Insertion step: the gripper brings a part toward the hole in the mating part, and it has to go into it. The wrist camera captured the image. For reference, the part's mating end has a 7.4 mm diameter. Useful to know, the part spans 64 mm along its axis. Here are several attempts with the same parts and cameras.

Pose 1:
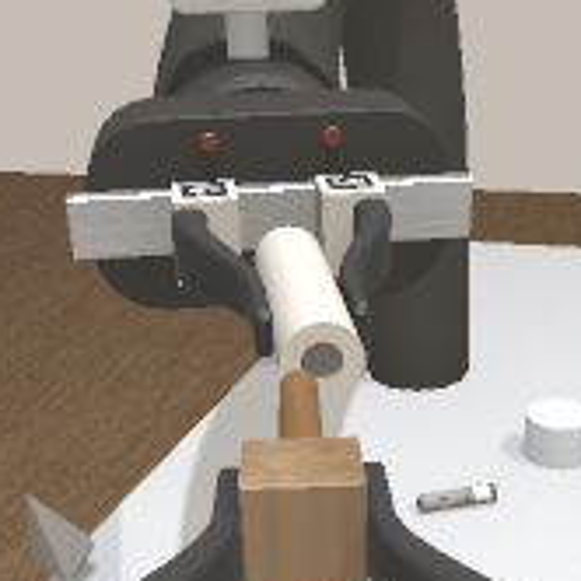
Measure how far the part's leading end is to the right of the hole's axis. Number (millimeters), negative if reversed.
-5.9

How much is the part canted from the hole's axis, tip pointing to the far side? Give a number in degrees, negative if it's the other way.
10.3

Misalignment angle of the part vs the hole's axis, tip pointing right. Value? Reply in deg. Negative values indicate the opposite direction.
3.8

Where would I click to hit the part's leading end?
(298, 387)

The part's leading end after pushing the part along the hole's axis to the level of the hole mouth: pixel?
(292, 364)

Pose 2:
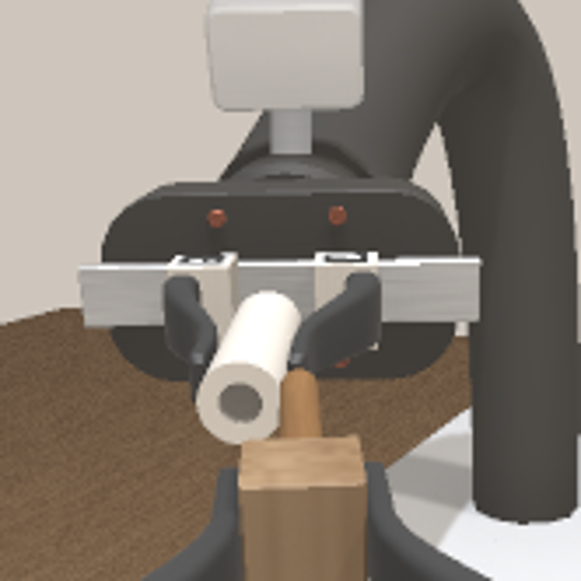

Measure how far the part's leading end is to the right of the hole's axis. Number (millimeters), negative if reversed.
10.1

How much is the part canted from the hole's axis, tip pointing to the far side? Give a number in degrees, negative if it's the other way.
1.2

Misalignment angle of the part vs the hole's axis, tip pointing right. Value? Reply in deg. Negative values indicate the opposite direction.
-4.0

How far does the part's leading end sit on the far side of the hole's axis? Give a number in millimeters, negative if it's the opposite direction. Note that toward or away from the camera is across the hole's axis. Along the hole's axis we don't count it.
-7.8

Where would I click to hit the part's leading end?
(298, 387)

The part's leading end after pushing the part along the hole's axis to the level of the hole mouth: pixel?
(300, 381)

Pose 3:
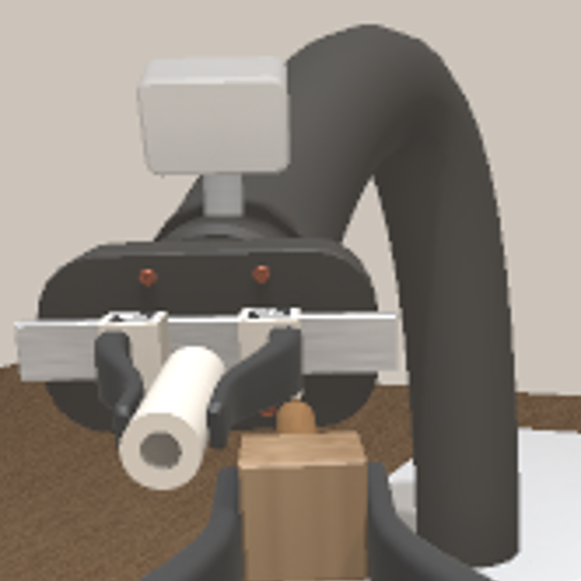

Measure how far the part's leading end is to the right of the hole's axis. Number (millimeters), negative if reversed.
24.2

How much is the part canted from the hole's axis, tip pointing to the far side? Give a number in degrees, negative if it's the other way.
5.5

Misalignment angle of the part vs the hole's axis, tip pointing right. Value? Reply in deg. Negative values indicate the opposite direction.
-0.8

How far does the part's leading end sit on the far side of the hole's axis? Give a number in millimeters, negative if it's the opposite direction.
-19.1

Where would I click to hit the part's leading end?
(295, 419)

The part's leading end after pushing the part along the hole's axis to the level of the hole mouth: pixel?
(296, 399)

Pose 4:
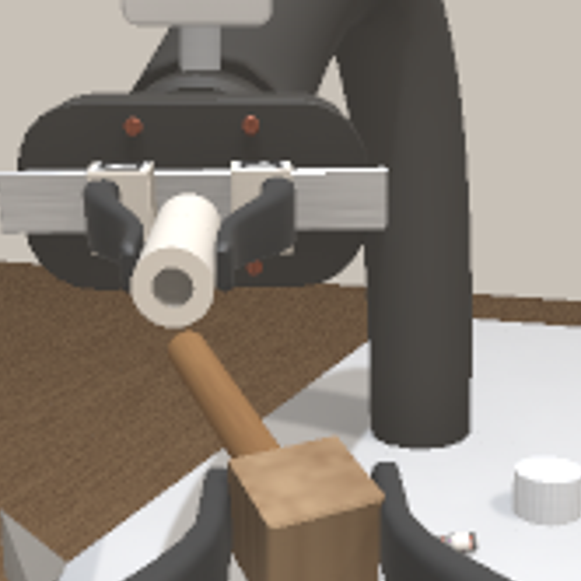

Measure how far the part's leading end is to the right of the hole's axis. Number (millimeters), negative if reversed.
5.2

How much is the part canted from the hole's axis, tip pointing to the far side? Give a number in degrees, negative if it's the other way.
-3.8

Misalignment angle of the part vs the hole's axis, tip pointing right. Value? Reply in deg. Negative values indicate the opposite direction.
-21.6

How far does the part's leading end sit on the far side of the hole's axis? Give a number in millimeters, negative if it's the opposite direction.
2.3

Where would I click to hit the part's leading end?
(186, 349)

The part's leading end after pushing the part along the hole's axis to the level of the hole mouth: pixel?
(194, 304)

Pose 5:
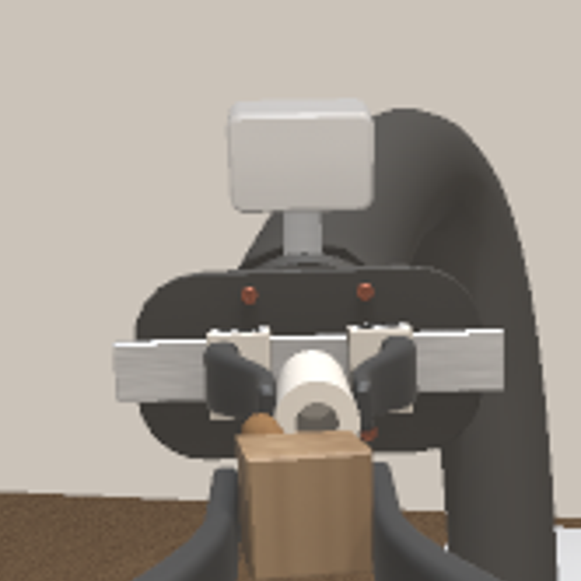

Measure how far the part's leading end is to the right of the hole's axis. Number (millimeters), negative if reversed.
-11.0

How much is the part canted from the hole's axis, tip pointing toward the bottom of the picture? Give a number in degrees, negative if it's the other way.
0.5

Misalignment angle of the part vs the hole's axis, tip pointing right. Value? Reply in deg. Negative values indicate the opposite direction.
-7.9

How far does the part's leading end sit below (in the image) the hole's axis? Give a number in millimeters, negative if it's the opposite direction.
0.4

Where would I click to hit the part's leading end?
(261, 432)

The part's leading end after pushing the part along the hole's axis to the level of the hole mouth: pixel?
(262, 426)

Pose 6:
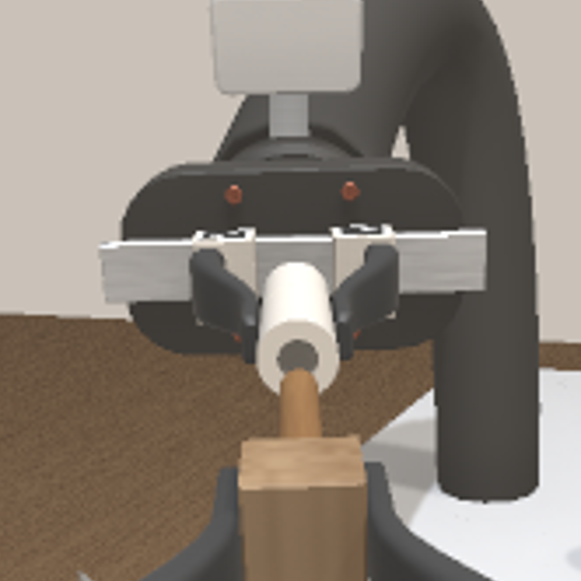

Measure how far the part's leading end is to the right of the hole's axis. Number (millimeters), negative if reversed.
0.0

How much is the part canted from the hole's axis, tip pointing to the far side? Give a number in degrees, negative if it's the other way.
0.0

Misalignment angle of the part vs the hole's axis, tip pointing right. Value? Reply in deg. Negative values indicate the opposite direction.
0.0

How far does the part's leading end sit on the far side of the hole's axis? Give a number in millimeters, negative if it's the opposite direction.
0.0

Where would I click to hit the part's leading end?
(298, 387)

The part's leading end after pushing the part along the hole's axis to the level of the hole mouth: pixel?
(297, 359)

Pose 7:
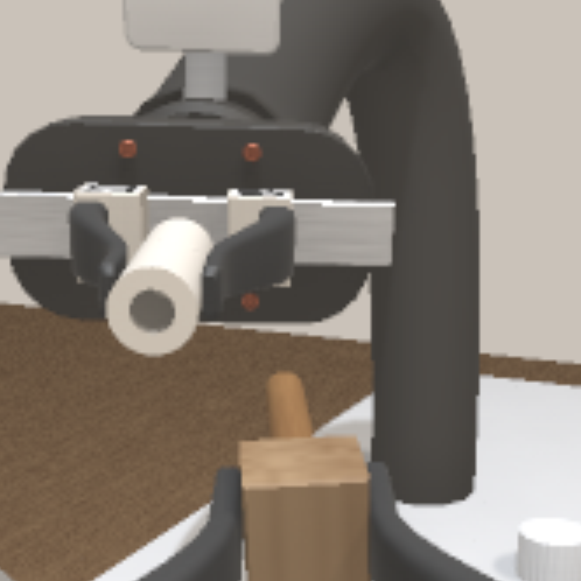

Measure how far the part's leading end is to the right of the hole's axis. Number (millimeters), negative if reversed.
27.2

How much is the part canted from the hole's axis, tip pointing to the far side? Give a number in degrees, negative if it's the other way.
0.9

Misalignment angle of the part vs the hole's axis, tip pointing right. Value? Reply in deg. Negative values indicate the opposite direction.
-1.9

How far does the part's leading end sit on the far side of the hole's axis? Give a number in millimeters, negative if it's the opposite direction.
9.2

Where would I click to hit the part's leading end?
(284, 390)

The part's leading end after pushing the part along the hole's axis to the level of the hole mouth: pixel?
(283, 382)

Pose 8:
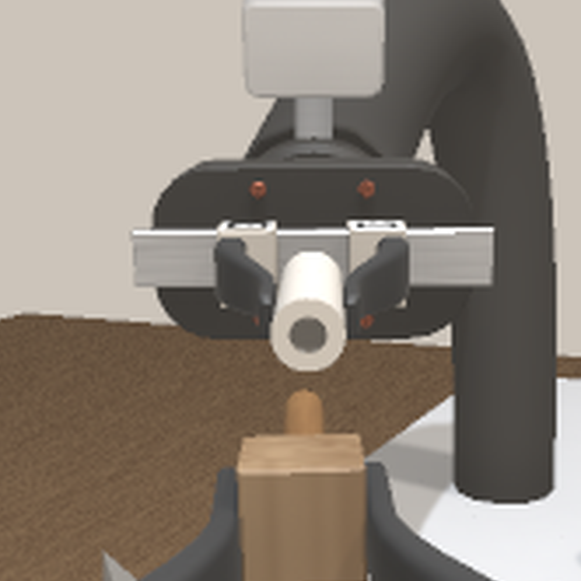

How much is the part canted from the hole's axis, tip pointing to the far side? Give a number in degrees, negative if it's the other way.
4.9

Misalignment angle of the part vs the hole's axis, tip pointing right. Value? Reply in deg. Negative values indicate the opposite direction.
-0.7

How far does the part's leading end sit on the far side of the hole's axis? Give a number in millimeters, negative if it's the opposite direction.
4.4

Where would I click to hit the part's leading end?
(303, 409)

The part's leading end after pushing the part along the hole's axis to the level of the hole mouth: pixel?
(307, 354)
